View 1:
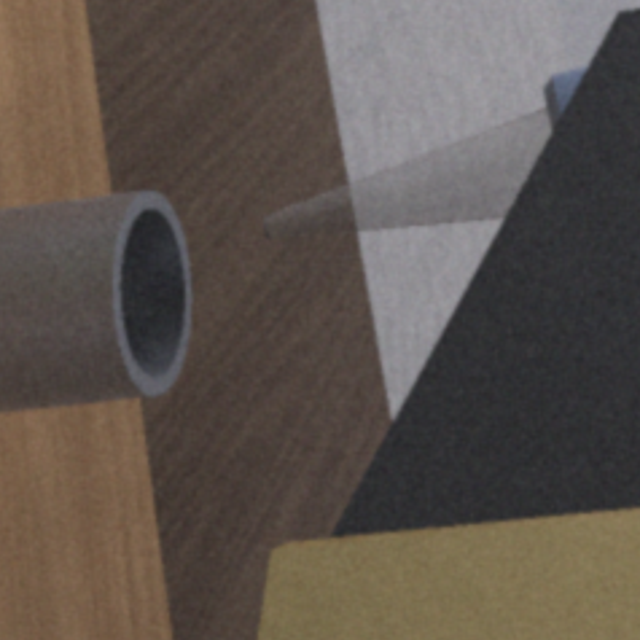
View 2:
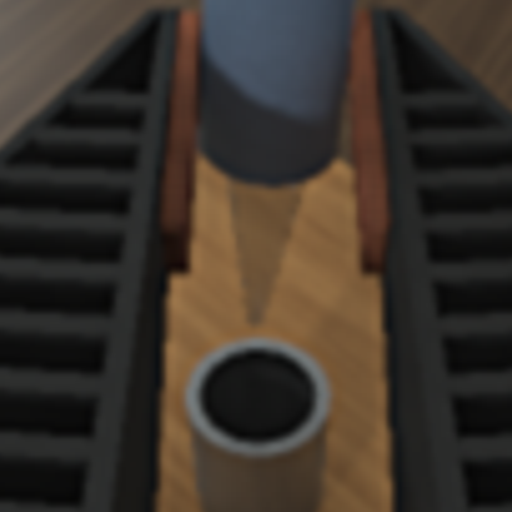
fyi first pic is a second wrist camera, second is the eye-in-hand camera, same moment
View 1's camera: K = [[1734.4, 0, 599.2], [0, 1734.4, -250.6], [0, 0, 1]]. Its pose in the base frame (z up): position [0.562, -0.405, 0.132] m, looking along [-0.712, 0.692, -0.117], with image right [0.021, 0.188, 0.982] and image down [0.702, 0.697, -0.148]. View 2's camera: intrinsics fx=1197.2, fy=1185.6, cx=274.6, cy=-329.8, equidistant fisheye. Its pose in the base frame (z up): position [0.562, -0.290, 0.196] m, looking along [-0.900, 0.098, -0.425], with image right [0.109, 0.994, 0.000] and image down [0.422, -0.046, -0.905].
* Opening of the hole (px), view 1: [154, 291]
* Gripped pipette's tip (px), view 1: [265, 228]
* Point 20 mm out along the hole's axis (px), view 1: [394, 263]
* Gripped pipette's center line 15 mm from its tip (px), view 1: [445, 185]
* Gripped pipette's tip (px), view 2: [254, 321]
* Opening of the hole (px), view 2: [258, 395]
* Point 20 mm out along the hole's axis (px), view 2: [256, 299]
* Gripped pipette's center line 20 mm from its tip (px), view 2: [265, 186]
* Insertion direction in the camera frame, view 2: [0.00, 0.91, 0.42]
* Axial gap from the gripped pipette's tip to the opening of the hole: 8.7 mm
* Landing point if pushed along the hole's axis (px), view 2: [255, 361]
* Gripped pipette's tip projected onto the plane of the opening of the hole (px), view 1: [164, 240]
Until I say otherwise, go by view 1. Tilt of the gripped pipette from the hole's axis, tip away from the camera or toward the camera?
Toward
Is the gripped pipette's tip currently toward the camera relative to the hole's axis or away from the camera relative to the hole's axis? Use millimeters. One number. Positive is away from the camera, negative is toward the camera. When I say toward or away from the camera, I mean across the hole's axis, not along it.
2.6
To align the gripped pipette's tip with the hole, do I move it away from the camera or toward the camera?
Toward
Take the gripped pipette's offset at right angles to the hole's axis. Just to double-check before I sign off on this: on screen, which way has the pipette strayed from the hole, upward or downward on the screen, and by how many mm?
Upward, 3.9 mm
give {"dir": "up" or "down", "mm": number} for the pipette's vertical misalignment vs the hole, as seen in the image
{"dir": "up", "mm": 3.9}
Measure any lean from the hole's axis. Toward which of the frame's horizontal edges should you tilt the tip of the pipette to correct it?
Toward the top edge
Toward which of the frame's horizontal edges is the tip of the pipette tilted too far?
Toward the bottom edge
